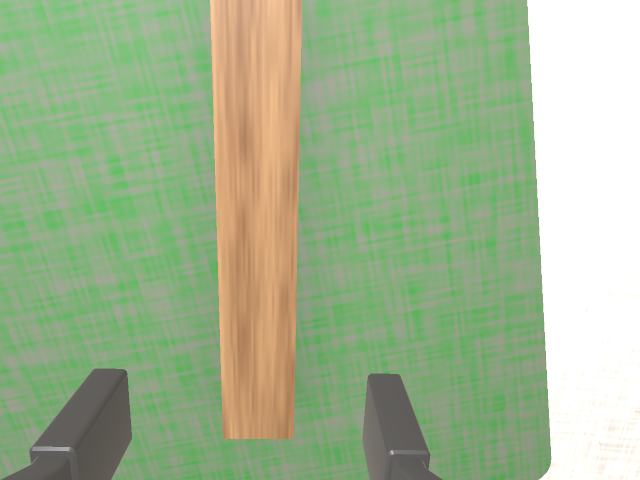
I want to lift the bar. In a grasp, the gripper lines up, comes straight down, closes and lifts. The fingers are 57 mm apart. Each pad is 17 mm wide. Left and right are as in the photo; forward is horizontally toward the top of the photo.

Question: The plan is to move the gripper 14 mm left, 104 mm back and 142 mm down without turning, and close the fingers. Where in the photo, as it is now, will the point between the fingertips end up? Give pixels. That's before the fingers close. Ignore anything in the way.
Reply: (257, 411)

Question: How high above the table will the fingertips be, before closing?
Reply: 9 mm

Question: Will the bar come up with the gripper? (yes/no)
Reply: yes

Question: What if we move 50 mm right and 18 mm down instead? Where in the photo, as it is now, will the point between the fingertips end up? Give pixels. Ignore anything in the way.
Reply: (431, 363)

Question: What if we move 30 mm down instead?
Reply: (259, 346)
